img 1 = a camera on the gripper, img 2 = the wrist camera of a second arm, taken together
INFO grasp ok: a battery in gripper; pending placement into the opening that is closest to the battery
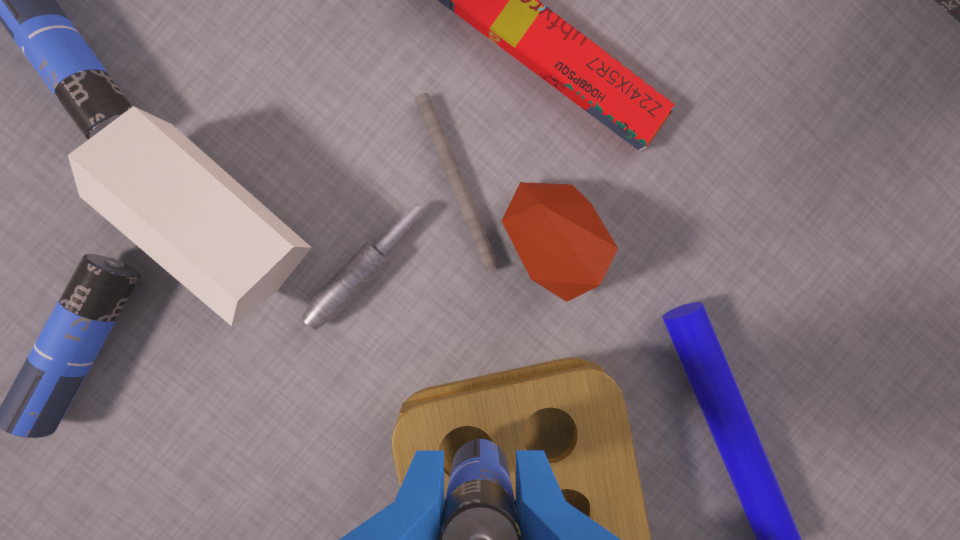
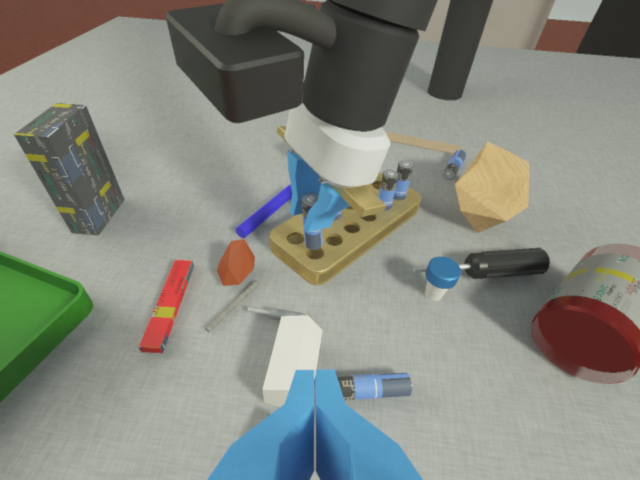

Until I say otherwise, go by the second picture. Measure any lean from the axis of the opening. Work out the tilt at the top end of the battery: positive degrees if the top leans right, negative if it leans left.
-4°
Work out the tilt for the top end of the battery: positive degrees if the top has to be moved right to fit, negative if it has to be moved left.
+4°
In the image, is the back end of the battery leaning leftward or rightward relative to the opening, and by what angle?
Leftward, 4°
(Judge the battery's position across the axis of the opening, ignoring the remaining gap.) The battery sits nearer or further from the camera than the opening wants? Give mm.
Further, 2.7 mm.
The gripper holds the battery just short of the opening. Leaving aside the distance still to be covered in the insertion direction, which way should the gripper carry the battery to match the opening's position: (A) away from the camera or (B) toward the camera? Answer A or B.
B
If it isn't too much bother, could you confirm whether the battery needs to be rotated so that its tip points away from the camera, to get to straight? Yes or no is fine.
No
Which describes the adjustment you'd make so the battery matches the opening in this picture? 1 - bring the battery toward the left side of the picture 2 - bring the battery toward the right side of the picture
2
